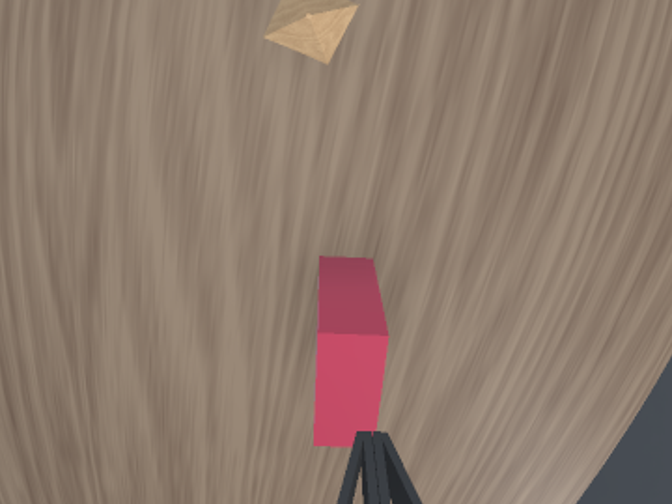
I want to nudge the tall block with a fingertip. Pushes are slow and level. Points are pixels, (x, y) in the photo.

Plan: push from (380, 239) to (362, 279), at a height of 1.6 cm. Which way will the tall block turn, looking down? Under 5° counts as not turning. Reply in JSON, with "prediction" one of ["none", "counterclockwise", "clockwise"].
{"prediction": "none"}
